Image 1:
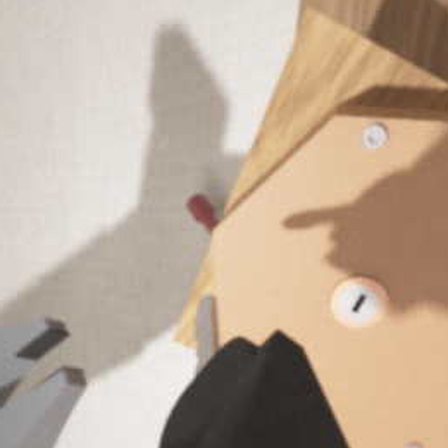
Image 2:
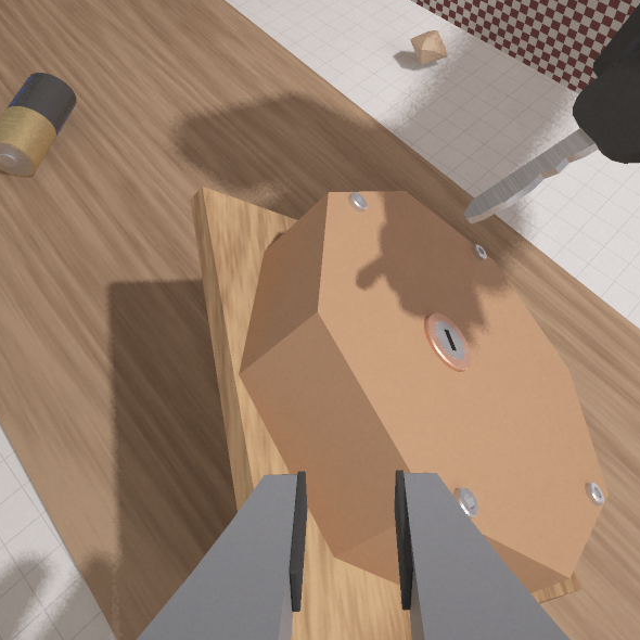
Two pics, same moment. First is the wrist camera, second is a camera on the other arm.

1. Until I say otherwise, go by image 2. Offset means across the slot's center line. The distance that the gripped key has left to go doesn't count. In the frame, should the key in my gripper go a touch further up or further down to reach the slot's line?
down
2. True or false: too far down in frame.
False
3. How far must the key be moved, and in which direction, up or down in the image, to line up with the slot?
21.3 mm down
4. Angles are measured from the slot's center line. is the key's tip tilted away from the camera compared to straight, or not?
no
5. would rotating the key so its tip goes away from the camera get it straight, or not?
yes
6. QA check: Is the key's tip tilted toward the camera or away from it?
The tip is tilted 14° toward the camera.
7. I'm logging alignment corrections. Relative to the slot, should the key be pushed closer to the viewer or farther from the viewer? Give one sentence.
It should be pushed farther from the viewer.
